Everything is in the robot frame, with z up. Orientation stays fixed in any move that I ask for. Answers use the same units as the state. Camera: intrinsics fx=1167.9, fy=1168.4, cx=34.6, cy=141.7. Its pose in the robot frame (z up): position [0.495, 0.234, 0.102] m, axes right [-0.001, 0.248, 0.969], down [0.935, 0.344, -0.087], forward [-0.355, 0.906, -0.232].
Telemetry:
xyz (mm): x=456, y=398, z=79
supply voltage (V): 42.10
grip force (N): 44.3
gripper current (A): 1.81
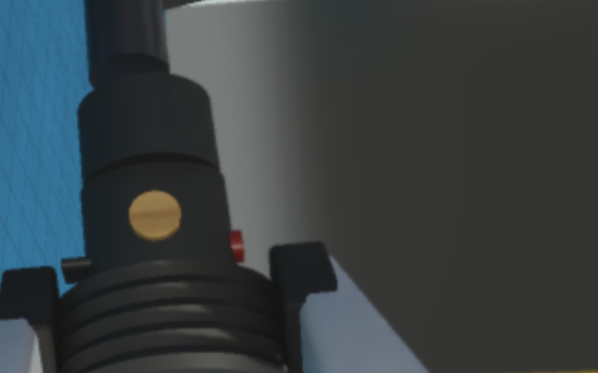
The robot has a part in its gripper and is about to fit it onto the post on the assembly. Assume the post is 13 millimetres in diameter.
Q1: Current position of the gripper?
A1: x=456, y=398, z=79

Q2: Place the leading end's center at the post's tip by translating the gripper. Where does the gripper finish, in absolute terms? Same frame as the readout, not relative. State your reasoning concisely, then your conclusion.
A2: Now at x=456, y=398, z=79
Move by x=-7, y=4, z=-3
x: 456 - 7 = 449
y: 398 + 4 = 402
z: 79 - 3 = 76
=> x=449, y=402, z=76
